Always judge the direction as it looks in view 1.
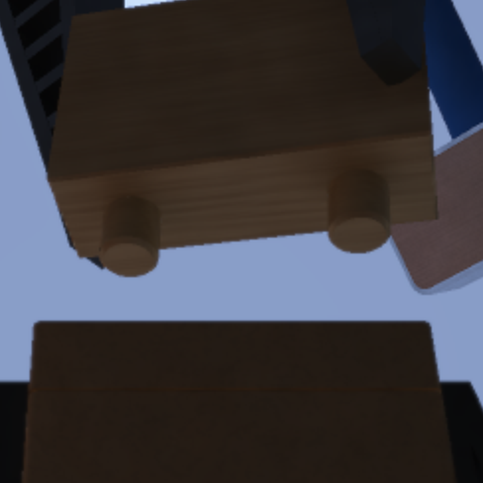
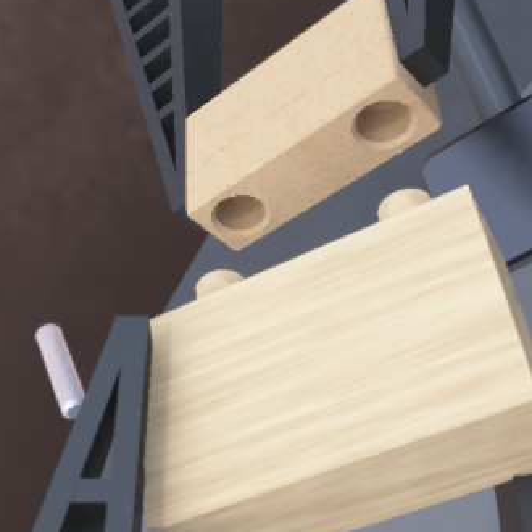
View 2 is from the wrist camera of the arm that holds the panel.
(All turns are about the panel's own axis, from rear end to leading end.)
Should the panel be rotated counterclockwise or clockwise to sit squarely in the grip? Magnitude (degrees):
Counterclockwise, 27.6 degrees

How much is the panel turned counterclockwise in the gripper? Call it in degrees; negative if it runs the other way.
-27.6
